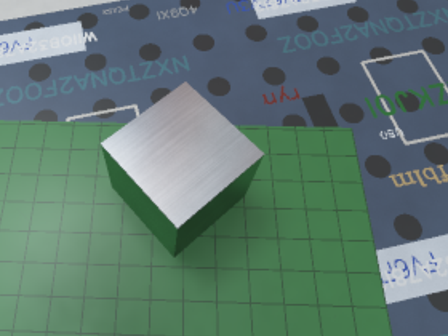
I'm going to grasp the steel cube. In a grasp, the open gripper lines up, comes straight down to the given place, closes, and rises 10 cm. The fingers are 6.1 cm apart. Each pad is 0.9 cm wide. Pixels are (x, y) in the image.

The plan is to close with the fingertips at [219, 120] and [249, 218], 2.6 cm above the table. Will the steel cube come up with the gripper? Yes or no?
No
